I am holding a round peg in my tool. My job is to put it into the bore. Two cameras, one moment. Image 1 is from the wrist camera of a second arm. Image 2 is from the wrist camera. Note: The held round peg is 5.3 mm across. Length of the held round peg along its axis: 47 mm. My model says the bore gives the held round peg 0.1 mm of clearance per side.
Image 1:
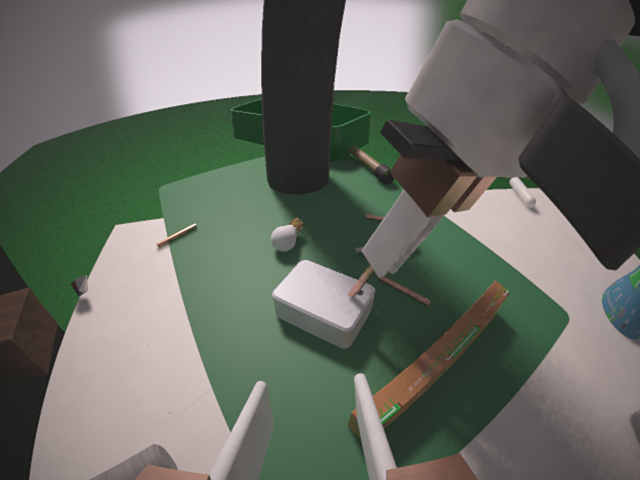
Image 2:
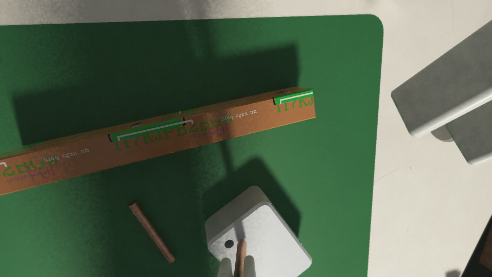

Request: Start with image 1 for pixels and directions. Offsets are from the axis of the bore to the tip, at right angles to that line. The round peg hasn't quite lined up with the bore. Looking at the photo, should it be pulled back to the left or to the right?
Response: It should be pulled back to the right.
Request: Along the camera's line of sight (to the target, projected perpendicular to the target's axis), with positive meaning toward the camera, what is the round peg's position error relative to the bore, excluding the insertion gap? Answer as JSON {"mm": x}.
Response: {"mm": 4.5}
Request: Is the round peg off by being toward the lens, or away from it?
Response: Toward the lens, 4.5 mm.
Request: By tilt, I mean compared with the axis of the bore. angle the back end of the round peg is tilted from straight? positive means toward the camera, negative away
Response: +5.3°
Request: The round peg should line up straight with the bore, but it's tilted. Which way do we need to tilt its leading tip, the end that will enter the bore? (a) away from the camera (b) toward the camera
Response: b
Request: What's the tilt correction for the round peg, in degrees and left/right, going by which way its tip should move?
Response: 20.5° right
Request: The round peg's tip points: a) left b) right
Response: a
